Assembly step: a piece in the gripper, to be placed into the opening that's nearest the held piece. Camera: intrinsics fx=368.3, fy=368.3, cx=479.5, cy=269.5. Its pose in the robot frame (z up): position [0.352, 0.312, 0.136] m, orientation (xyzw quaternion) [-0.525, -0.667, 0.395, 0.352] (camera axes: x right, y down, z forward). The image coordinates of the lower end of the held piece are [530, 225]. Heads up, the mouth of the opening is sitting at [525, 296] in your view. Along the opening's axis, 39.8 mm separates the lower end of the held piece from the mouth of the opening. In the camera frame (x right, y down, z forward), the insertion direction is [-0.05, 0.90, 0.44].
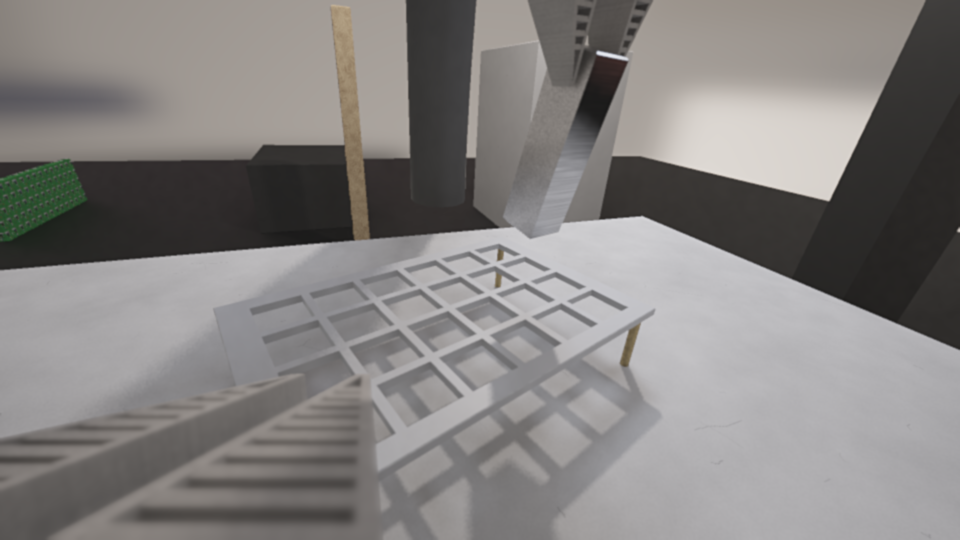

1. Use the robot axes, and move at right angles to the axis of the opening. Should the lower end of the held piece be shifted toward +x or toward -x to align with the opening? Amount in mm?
-x, 1.6 mm

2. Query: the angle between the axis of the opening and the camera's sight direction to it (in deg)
60 degrees

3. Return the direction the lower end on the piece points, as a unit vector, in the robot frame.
[-0.14, -0.20, -0.97]

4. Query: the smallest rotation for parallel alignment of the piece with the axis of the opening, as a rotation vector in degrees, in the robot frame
[12, -8, 0]

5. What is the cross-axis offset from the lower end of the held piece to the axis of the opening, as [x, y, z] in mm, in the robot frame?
[-1.6, 1.8, 0.0]

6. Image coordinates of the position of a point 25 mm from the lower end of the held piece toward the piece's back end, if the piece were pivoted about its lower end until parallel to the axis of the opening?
[536, 173]

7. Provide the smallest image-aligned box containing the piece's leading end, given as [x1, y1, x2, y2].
[504, 214, 556, 239]

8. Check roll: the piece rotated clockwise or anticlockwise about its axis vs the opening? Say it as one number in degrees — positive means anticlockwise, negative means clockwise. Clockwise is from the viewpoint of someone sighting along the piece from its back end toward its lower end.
0

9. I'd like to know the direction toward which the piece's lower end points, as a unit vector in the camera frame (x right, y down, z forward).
[-0.22, 0.78, 0.58]

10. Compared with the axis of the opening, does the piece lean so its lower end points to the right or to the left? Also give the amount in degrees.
left, 11 degrees

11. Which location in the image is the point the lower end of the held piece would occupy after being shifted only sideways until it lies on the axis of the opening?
[534, 225]

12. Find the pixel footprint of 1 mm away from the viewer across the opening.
0.9

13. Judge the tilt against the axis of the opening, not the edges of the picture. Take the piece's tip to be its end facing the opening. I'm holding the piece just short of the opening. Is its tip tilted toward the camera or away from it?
Away from the camera.

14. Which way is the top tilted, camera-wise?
Toward the camera.

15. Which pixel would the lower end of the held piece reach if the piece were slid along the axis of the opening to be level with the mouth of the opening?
[521, 297]
